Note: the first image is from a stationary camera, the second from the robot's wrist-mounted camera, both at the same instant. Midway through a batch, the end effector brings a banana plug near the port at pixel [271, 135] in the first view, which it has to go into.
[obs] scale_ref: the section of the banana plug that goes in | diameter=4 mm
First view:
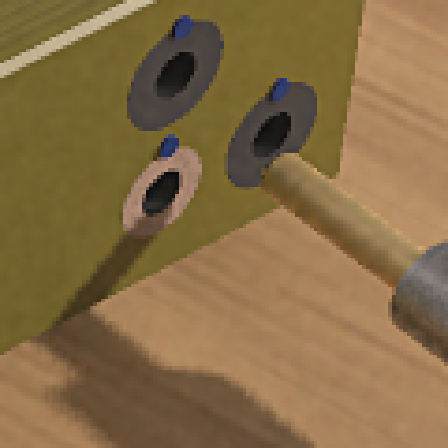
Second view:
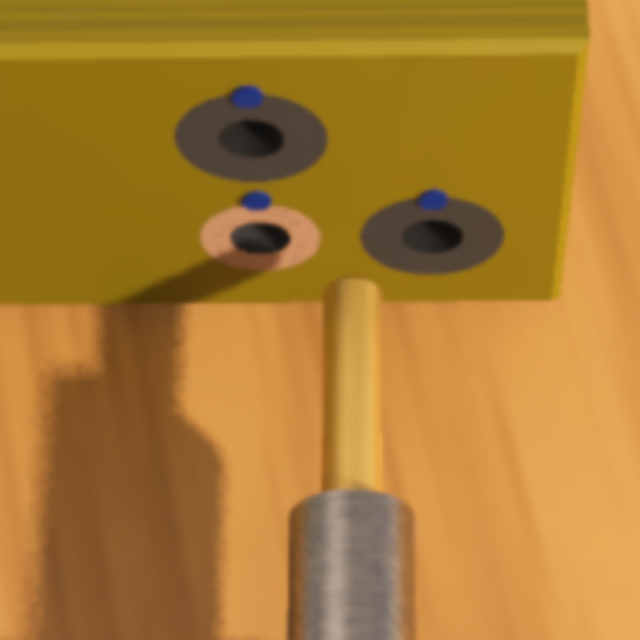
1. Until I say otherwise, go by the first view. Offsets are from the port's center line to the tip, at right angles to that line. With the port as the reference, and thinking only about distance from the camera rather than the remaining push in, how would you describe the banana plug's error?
Closer to the camera than the target
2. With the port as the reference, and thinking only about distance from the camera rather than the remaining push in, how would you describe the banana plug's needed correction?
Further from the camera
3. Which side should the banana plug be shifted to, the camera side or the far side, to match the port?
The far side, 6.2 mm.
